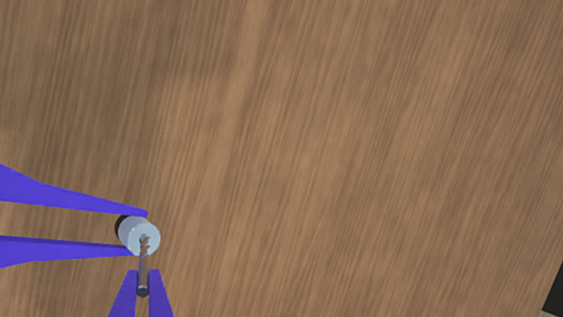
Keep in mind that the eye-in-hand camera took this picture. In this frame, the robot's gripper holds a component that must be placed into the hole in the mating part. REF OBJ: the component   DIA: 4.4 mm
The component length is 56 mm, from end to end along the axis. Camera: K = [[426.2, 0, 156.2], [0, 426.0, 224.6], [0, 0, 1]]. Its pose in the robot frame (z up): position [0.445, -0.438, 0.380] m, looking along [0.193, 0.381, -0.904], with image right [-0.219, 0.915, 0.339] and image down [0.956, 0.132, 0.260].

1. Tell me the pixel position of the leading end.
(145, 236)
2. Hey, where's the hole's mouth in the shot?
(144, 240)
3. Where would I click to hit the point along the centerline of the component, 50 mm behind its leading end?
(143, 284)
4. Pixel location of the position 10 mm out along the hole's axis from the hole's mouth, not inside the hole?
(151, 247)
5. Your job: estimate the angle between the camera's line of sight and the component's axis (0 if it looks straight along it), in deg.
18.6°
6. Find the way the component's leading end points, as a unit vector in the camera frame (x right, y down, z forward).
[-0.01, -0.29, 0.96]
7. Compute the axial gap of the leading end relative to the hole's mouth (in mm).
2.0 mm
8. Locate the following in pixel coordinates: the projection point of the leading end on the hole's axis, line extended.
(145, 241)
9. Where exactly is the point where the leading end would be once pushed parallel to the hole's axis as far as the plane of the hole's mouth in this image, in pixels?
(144, 235)
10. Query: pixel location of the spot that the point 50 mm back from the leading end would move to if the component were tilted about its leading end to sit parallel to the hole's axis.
(194, 278)
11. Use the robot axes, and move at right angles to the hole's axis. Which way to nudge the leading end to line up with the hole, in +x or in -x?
+x
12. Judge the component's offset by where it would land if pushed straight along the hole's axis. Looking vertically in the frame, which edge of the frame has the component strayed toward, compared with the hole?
The top edge
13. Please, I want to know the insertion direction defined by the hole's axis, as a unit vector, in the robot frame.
[0.00, -0.02, -1.00]
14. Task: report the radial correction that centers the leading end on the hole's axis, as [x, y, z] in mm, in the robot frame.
[2.2, 0.5, 0.0]
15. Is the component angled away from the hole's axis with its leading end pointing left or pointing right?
right
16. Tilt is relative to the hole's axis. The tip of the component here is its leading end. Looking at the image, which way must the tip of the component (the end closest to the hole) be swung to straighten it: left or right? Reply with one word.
left
